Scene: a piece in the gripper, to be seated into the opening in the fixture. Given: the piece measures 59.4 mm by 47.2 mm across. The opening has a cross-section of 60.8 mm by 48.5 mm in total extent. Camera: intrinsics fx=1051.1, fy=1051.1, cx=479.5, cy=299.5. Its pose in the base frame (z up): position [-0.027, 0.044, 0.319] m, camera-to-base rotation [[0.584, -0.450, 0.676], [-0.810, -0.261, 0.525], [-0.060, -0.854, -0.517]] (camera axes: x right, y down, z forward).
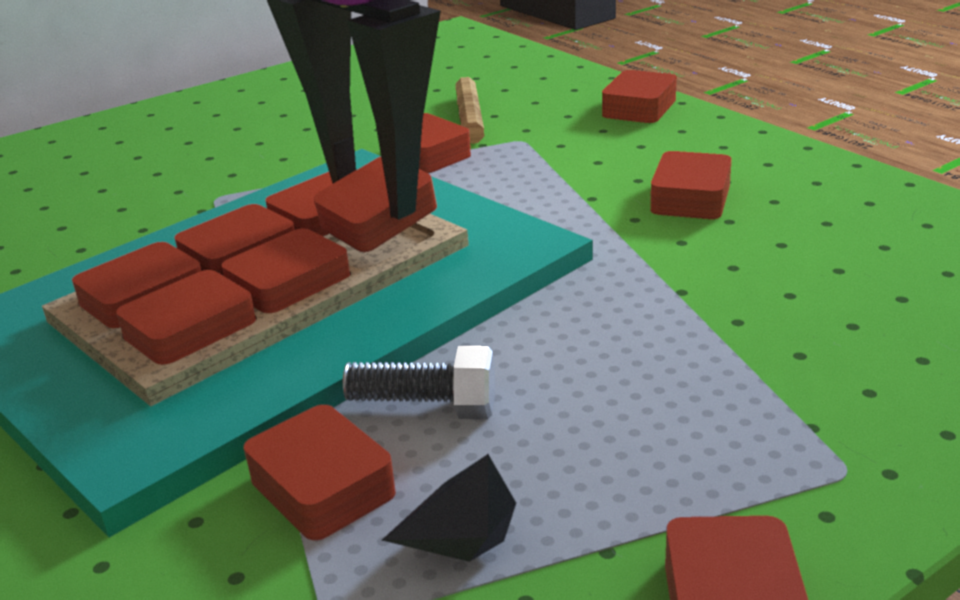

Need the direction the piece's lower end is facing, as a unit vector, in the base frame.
[0.16, 0.03, -0.99]
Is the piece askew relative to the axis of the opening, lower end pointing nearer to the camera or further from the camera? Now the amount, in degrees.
further, 7.8°
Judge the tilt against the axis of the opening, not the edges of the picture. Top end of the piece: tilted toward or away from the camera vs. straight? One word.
toward
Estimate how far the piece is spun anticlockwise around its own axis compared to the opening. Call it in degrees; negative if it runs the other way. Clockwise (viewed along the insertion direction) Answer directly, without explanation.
-1.4
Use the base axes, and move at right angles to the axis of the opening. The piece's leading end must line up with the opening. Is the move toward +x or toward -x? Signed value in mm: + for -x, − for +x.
1.3
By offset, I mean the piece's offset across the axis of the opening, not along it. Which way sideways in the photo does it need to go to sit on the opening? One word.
left
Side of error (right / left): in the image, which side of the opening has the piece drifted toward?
Right
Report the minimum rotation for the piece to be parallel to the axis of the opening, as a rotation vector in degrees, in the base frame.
[-1, 9, 0]
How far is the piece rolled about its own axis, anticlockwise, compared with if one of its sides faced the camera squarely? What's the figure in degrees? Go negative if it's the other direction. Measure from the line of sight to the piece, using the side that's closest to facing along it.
31.6
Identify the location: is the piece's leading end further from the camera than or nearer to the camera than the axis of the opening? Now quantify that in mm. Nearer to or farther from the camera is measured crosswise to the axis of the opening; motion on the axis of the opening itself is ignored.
nearer, 1.6 mm
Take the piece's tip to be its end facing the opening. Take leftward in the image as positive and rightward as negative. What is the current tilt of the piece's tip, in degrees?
-5.4°
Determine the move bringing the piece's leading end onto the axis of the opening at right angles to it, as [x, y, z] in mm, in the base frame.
[-1.3, 3.7, 0.0]
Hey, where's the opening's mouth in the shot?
[376, 239]
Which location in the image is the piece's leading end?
[379, 216]
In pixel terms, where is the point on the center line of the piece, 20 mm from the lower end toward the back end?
[372, 188]
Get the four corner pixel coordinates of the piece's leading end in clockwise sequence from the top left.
[316, 226], [392, 180], [441, 206], [365, 255]
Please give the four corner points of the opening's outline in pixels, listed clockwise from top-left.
[311, 245], [389, 210], [439, 233], [361, 271]
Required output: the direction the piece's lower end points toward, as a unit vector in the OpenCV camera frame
[0.13, 0.76, 0.63]
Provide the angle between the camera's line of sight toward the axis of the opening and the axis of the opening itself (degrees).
62.7°
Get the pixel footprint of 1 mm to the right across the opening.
1.7
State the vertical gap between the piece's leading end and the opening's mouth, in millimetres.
15.8 mm
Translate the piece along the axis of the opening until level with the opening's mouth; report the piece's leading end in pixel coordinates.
[382, 239]
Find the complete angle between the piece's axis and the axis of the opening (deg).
9.5°
